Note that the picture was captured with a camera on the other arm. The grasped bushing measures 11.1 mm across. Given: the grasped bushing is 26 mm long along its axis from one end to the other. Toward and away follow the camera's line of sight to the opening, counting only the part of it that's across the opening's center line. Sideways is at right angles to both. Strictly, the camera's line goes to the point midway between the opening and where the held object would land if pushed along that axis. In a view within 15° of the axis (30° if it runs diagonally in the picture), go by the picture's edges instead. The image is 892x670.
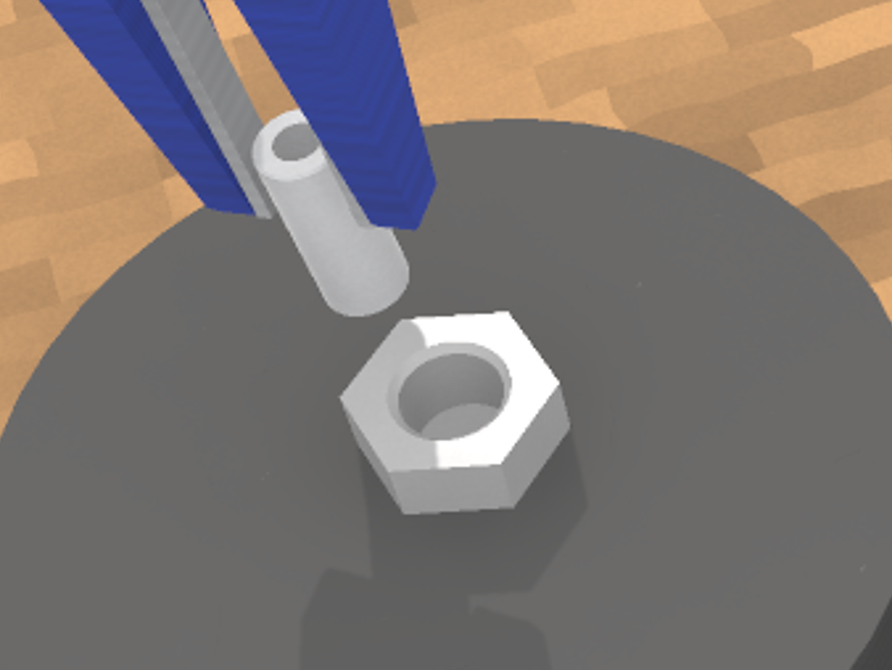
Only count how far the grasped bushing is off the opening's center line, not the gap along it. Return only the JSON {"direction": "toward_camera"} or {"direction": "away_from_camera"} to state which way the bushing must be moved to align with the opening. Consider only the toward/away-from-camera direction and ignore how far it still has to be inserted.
{"direction": "toward_camera"}
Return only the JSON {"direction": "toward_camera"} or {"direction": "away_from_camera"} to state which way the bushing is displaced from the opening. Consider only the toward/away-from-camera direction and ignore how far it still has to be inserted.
{"direction": "away_from_camera"}
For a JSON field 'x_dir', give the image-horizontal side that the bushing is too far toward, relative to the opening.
left
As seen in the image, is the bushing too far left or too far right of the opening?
Too far left
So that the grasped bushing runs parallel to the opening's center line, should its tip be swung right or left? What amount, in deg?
left, 5°
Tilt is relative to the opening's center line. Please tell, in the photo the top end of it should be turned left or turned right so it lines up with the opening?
right
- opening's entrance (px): (449, 390)
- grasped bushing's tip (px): (366, 281)
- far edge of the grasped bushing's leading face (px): (356, 250)
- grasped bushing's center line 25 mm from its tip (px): (299, 147)
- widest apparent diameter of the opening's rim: 108 px
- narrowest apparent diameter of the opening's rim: 83 px
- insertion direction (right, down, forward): [0.04, 0.57, 0.82]
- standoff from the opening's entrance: 4.9 mm
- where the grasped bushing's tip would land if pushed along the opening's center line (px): (374, 306)
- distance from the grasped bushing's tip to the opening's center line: 17.5 mm
